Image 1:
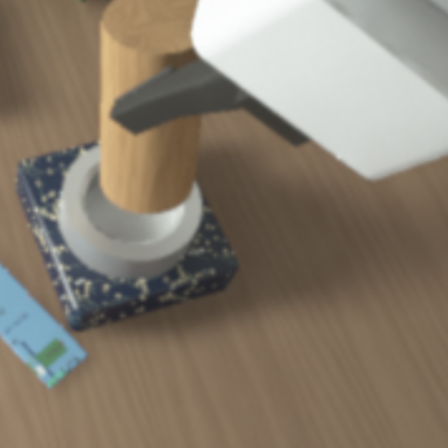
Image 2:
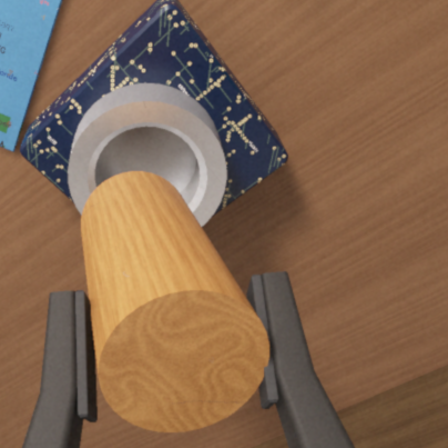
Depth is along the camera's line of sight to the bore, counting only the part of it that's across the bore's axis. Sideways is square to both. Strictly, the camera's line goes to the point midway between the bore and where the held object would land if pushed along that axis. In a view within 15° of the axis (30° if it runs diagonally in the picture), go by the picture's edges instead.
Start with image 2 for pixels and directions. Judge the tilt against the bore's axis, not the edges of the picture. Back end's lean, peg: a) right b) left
a
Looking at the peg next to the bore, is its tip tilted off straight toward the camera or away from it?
Its tip is tilted off away from the camera.
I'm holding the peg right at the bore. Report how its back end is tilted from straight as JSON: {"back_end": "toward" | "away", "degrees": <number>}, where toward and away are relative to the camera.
{"back_end": "toward", "degrees": 10}
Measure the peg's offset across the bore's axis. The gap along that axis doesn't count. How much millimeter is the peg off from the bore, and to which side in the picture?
3.6 mm to the left
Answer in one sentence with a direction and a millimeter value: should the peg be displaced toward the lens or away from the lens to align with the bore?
It should be displaced 3.1 mm toward the lens.
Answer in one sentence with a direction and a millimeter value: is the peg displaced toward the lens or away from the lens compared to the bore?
It is displaced 3.1 mm away from the lens.
